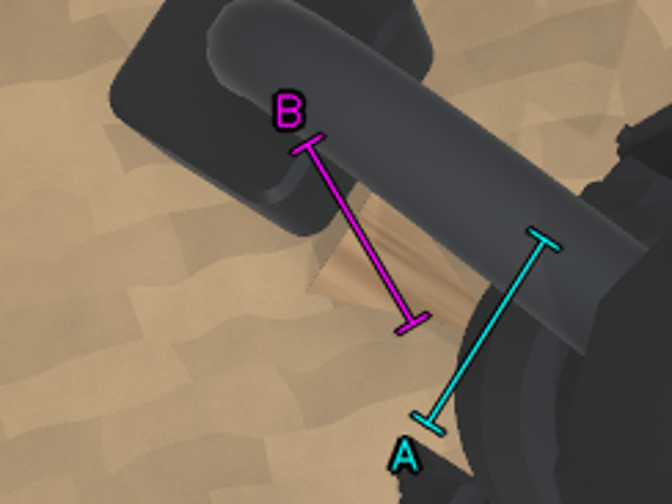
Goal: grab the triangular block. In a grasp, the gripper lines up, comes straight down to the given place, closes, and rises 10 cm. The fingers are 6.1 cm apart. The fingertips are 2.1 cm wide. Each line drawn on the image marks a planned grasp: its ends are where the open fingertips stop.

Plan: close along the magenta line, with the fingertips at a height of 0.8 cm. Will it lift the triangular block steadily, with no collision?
No.
